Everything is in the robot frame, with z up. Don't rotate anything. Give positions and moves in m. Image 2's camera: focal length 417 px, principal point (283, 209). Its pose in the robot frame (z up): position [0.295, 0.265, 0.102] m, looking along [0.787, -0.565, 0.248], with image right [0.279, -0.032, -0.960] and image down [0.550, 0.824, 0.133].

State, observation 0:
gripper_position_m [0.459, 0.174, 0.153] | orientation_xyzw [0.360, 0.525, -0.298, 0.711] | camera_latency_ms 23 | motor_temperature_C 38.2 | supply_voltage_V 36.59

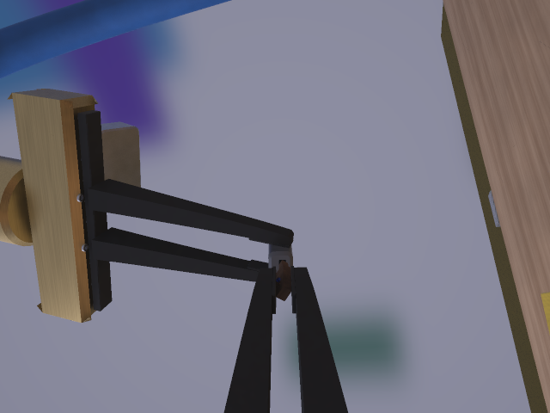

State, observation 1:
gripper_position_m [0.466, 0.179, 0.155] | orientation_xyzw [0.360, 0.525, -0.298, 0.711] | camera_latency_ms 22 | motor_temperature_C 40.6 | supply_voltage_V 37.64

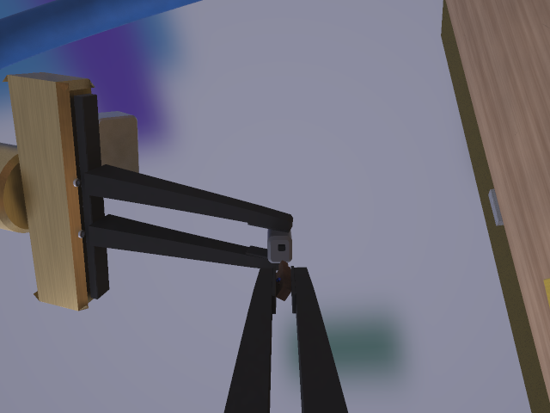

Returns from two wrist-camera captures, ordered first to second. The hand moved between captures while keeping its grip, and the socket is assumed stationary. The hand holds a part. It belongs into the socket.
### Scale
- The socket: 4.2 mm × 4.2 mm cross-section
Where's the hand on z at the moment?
0.155
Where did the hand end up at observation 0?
[0.459, 0.174, 0.153]
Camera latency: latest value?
22 ms
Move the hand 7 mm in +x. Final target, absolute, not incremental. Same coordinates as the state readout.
[0.473, 0.179, 0.155]
